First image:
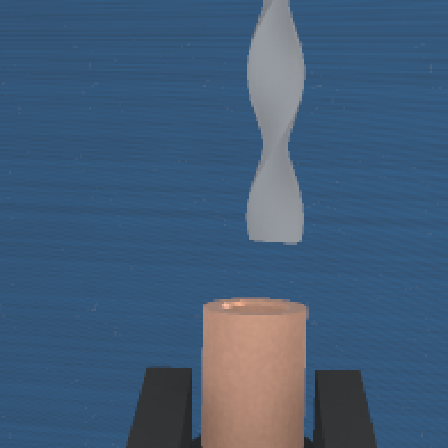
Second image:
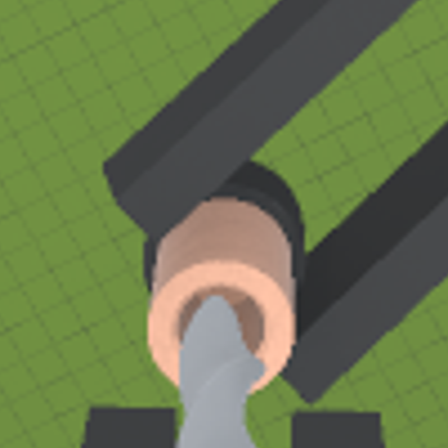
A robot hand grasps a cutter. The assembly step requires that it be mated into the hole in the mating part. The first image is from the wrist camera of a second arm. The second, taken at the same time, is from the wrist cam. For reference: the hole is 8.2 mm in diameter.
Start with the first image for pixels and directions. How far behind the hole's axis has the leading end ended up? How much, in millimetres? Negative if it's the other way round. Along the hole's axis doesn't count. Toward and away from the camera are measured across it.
-2.4
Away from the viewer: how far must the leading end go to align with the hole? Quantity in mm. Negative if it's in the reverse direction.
2.4
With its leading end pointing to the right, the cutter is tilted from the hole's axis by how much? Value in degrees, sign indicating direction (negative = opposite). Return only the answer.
1
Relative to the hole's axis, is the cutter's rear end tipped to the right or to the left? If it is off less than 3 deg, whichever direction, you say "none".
none
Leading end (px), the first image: [274, 240]
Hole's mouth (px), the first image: [255, 306]
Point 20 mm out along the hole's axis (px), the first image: [258, 155]
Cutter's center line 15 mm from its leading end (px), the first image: [275, 125]
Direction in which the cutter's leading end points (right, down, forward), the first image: [-0.01, 1.00, 0.05]
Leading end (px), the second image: [221, 333]
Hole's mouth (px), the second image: [220, 330]
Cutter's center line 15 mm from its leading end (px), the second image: [223, 403]
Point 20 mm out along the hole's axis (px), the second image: [216, 420]
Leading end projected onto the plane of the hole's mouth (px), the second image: [223, 296]
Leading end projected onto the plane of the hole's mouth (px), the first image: [273, 309]
